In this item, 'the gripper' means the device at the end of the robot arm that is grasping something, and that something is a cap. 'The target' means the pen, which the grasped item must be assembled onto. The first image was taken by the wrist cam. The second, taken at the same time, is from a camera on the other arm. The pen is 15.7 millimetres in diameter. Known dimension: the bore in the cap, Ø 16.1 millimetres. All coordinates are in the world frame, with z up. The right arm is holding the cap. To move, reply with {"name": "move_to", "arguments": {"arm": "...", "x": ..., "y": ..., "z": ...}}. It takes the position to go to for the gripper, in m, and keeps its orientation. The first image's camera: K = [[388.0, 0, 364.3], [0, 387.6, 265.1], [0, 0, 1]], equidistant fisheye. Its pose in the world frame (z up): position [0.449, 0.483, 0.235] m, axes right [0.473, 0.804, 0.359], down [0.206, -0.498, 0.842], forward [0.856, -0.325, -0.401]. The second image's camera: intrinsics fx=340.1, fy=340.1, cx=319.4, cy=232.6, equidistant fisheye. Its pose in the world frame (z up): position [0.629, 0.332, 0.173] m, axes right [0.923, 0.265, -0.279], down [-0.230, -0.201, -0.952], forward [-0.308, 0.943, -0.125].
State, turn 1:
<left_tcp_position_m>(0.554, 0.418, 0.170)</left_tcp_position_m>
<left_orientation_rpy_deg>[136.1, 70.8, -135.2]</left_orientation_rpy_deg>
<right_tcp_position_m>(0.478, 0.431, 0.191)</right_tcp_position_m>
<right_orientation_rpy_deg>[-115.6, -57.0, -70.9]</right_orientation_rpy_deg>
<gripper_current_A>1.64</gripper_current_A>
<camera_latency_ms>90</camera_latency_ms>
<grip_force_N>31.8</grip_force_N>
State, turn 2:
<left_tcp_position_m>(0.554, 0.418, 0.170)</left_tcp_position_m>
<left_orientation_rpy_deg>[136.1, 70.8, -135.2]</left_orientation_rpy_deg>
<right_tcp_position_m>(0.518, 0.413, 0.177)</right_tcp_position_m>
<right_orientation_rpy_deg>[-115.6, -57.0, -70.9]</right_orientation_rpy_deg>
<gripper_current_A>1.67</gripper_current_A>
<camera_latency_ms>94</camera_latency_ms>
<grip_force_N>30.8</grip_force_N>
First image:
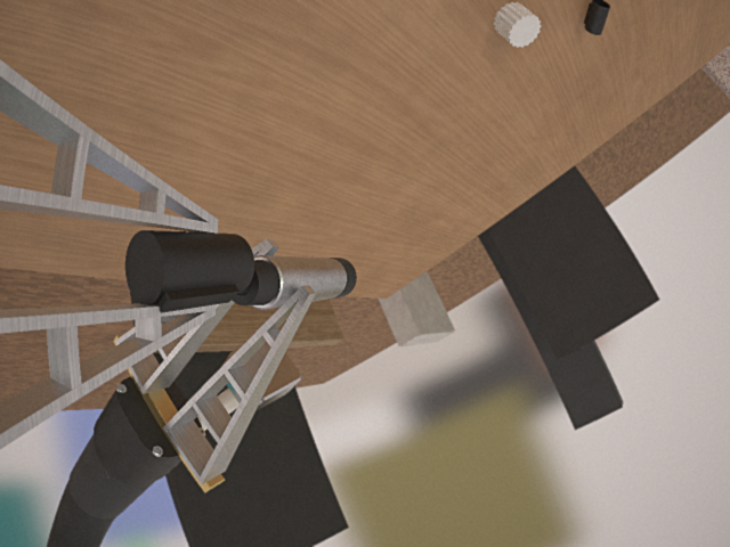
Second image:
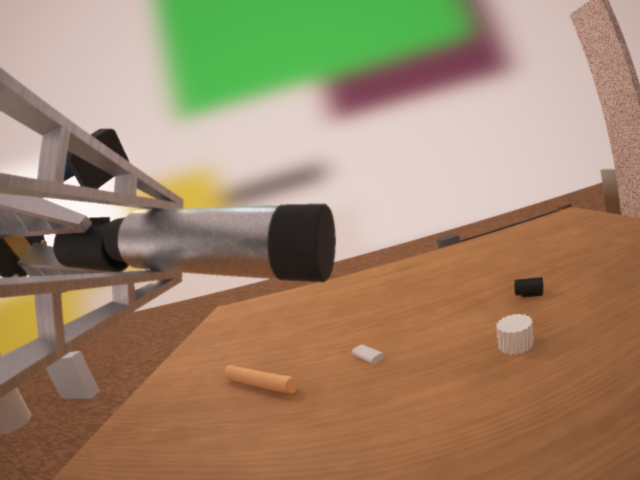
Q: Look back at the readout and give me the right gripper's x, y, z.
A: (0.518, 0.413, 0.177)

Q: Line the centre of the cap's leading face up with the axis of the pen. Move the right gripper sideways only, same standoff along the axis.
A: {"name": "move_to", "arguments": {"arm": "right", "x": 0.519, "y": 0.408, "z": 0.181}}

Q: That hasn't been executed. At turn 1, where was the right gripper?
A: (0.478, 0.431, 0.191)
